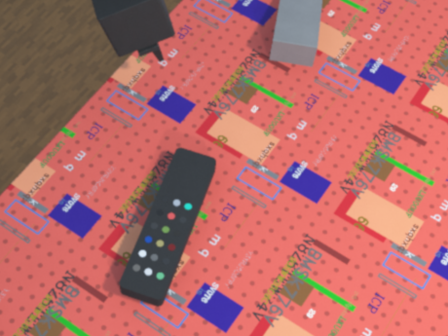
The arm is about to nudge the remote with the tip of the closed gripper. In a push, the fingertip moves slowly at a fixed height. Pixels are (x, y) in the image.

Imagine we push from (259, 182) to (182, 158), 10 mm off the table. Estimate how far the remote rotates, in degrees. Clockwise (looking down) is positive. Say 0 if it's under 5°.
-21
